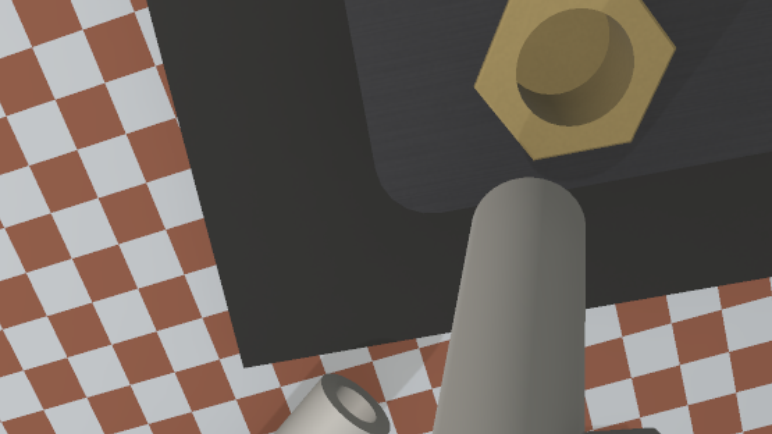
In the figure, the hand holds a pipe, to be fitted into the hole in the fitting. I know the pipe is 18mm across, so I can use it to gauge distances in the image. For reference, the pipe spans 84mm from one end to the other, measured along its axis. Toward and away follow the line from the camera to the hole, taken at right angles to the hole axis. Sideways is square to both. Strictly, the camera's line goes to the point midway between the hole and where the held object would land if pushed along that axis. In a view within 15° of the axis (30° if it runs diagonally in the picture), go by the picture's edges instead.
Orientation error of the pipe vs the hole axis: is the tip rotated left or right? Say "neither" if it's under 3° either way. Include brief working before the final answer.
Tip at [528, 230]
50 mm back along its center line: [511, 404]
If it were straight, that would be at [585, 380]
The difference has a component of 77.3 px left
At about 8.2 px/mm, that's 77.3 / 8.2 = 9.4 mm
Its back end leans asin(9.4 / 50) = 11° that way, so its tip points right
=> Right
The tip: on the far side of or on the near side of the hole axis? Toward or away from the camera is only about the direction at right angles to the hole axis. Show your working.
Tip at [528, 230], hole at [574, 68]
Gap along the axis ≈ 9.6 mm
Pushed straight in, it lands at [519, 208]
Its miss has a component of 96.6 px to the far side
Scale that way ≈ 5.86 px/mm
Offset = 96.6 / 5.86 = 16.5 mm
=> Far side
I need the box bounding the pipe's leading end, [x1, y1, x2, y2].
[471, 177, 585, 280]
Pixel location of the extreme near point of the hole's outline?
[549, 16]
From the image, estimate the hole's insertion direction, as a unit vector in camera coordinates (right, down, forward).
[0.02, -0.49, 0.87]
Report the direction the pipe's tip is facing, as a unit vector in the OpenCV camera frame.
[0.19, -0.55, 0.81]
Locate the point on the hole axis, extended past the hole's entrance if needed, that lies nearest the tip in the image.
[586, 84]
